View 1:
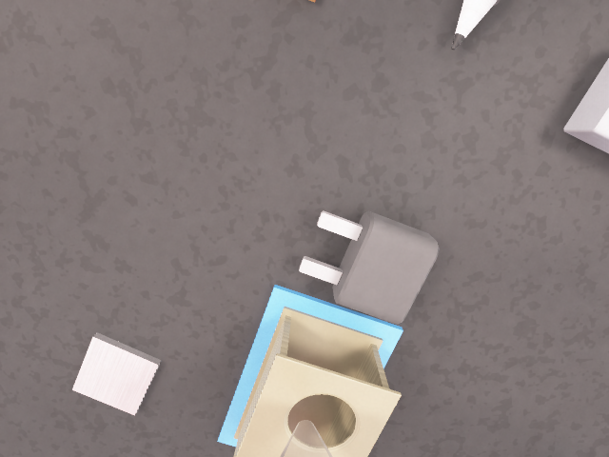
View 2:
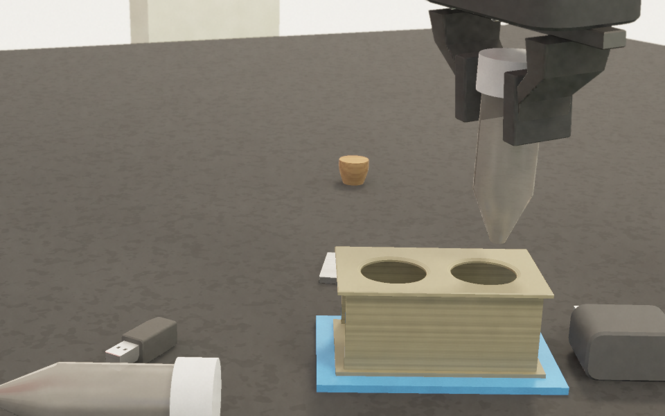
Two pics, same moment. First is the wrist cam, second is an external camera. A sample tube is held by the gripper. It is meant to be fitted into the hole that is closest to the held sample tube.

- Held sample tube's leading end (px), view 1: [305, 426]
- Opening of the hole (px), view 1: [321, 424]
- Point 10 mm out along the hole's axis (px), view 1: [322, 446]
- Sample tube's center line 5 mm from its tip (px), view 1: [305, 438]
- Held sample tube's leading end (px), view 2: [497, 241]
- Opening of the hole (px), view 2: [483, 271]
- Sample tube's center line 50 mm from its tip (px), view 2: [509, 127]
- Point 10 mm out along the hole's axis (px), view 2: [485, 248]
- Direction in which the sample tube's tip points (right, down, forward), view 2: [-0.04, 0.94, 0.34]
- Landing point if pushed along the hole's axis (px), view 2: [495, 263]
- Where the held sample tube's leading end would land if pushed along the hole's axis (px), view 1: [305, 404]
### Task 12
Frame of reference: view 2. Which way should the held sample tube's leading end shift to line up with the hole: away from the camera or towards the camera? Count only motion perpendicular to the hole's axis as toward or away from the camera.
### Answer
Towards
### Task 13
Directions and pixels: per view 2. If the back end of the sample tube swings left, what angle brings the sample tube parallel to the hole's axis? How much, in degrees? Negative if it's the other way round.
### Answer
+1
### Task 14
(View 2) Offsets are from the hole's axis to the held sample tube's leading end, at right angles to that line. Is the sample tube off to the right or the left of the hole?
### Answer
It's off to the right.
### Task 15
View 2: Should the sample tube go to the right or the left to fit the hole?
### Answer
It should go to the left.
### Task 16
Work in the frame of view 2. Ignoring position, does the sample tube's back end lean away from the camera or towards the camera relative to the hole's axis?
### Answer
Towards
